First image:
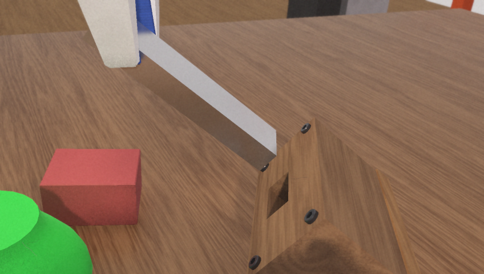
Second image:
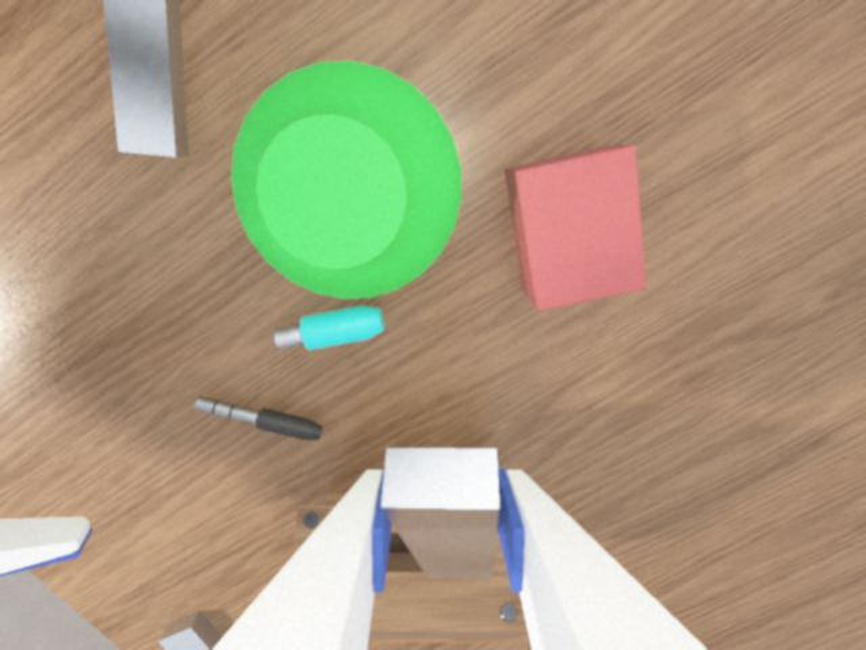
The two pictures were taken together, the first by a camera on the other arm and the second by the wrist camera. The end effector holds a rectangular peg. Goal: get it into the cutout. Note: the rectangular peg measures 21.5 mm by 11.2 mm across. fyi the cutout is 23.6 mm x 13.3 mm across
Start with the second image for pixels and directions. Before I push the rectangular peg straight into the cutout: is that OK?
Not yet. Tilt the rectangular peg's rear end 5 degrees right, pivoting on its tip. Turn it 2 degrees counterclockwise, as seen from its rear end. Shift the rectangular peg 19.4 mm left and 4.9 mm up in the image. Then slide it straight in.
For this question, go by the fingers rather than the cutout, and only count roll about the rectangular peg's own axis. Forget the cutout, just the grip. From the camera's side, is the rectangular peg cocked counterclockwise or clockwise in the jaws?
clockwise
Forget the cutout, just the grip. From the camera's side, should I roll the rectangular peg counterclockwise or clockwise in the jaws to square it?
counterclockwise
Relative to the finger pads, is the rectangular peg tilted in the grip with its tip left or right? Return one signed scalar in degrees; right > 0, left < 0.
5
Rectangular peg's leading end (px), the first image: [268, 150]
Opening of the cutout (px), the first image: [277, 194]
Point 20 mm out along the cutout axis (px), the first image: [243, 166]
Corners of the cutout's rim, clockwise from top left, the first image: [268, 188], [288, 171], [288, 200], [266, 219]
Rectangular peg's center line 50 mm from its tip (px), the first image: [181, 83]
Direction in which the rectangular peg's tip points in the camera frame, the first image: [0.75, 0.57, 0.33]
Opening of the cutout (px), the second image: [404, 551]
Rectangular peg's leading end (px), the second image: [460, 560]
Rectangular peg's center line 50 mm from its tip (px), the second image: [452, 527]
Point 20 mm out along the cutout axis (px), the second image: [402, 540]
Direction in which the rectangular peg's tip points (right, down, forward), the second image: [0.09, 0.56, 0.83]
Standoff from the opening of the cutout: 11.5 mm
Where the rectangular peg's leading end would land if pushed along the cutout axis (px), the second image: [458, 566]
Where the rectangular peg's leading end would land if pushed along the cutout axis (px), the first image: [286, 164]
